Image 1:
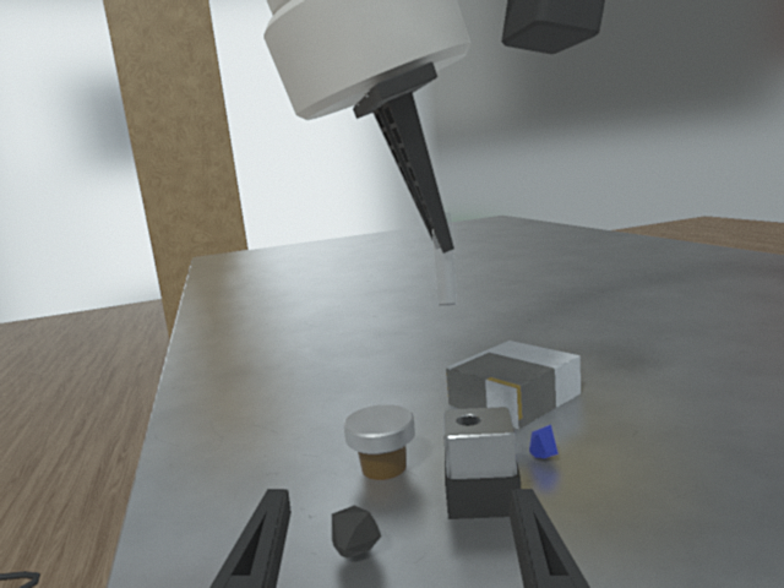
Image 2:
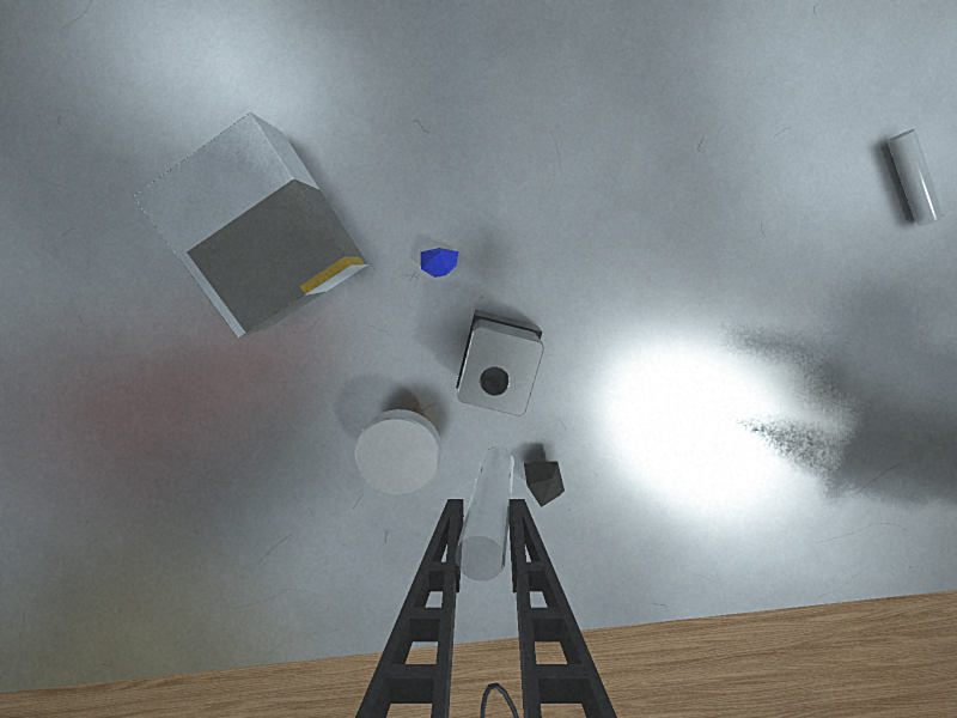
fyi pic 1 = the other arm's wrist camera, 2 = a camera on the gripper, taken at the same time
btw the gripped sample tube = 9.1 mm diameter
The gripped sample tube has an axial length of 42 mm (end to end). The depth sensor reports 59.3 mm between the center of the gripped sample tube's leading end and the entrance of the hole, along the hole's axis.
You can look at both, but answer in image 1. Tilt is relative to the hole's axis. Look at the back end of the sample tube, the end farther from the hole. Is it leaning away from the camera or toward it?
Away
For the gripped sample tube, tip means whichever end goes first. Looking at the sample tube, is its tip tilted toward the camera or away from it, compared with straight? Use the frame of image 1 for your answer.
toward
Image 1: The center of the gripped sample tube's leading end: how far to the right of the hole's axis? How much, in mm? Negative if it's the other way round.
-6
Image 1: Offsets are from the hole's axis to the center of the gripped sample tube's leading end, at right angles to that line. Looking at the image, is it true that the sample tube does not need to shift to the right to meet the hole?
No
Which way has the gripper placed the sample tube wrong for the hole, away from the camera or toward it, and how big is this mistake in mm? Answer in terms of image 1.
Toward the camera, 1 mm.
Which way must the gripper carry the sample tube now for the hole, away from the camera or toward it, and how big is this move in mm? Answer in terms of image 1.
Away from the camera, 1 mm.
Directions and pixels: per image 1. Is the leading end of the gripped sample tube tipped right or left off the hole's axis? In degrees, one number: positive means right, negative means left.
-1
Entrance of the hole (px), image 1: (468, 420)
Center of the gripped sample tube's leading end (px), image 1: (447, 304)
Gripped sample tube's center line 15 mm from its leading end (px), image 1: (445, 272)
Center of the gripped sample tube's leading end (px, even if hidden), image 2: (497, 461)
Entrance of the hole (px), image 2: (494, 381)
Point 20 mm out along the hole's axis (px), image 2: (495, 396)
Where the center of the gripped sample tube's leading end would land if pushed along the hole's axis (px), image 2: (494, 395)
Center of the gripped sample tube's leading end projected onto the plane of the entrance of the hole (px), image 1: (457, 422)
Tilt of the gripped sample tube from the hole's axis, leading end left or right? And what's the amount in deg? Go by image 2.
6 degrees right
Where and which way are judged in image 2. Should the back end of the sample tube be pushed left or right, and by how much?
Right, 6°
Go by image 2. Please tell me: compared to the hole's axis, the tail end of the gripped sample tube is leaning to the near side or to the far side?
Near side
